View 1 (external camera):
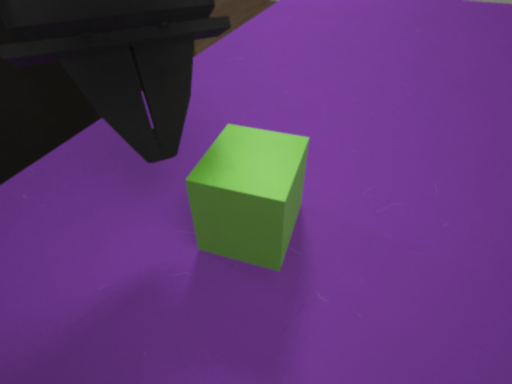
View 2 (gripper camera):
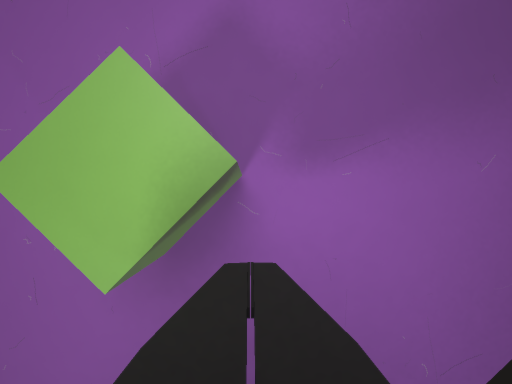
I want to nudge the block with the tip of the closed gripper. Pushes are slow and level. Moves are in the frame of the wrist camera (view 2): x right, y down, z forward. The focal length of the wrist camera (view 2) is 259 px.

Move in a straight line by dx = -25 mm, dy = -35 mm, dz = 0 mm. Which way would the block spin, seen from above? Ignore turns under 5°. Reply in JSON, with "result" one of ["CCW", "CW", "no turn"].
{"result": "CCW"}

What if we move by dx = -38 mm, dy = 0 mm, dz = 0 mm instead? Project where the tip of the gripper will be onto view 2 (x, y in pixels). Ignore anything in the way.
(131, 267)

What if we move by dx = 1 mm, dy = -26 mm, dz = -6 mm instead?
(253, 186)
